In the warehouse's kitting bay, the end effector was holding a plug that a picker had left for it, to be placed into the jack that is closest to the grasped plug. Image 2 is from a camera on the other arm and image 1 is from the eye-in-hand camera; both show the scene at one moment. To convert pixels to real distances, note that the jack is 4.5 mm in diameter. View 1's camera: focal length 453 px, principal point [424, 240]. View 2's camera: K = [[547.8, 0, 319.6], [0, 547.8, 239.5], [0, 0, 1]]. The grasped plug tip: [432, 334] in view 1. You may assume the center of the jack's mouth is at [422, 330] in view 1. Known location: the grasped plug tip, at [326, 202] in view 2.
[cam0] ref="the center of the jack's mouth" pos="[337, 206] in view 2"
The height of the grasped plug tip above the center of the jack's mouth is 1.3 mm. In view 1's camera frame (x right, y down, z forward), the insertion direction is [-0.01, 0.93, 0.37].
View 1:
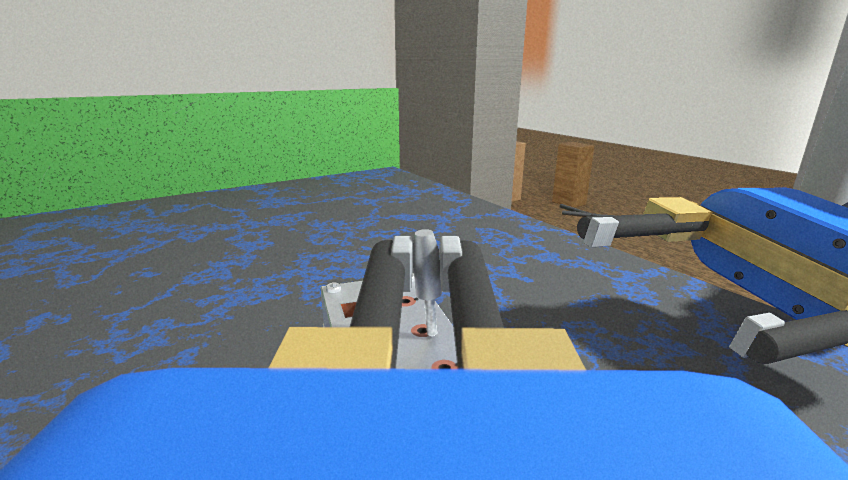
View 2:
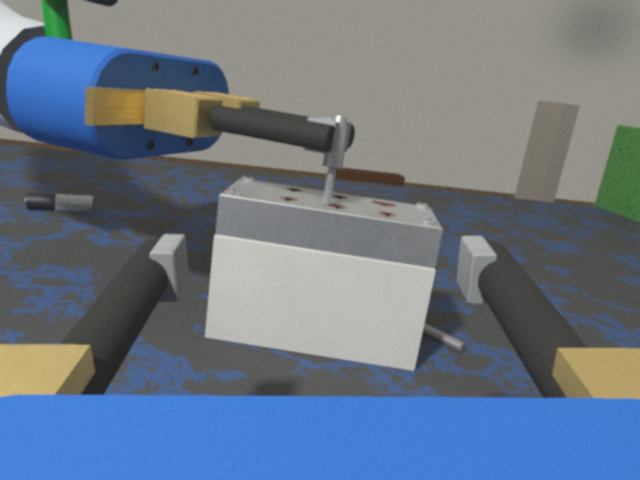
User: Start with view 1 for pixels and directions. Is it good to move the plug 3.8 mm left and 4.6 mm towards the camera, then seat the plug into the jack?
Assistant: No. That move goes the wrong way. Tilt the plug's tail end 5° right, pivoting on its tip. Move the plug 3.8 mm left and 4.6 mm away from the camera. Then slide it straight in.
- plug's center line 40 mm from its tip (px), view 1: [424, 238]
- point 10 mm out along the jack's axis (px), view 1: [422, 308]
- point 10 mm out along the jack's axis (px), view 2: [340, 186]
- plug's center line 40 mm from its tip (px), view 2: [339, 121]
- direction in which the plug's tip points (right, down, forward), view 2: [-0.15, 0.97, 0.20]
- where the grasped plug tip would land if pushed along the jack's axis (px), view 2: [326, 205]
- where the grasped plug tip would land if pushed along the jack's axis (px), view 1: [432, 337]
